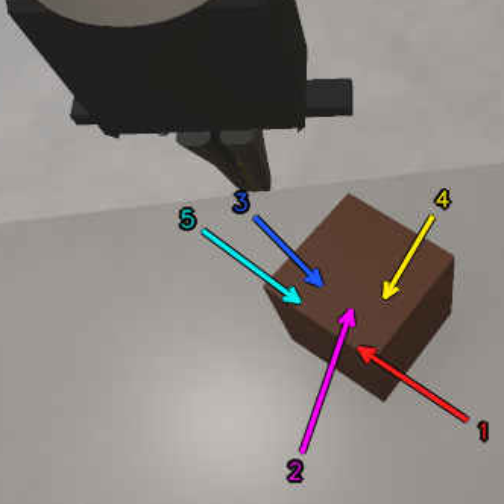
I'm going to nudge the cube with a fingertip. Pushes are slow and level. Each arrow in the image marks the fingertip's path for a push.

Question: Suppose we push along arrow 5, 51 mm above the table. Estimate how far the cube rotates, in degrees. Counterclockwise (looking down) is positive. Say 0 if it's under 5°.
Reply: 21
